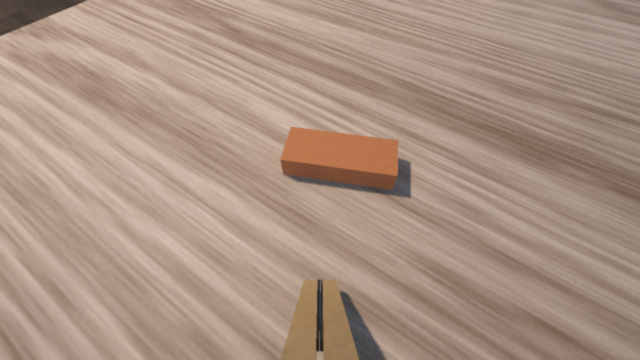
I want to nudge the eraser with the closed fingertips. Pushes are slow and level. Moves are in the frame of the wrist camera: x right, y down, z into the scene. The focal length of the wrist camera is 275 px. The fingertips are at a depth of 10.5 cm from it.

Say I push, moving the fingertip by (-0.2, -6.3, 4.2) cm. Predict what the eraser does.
It slides, and turns clockwise by about 45° (seen from above).

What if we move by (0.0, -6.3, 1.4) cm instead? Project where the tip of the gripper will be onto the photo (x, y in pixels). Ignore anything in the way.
(318, 127)
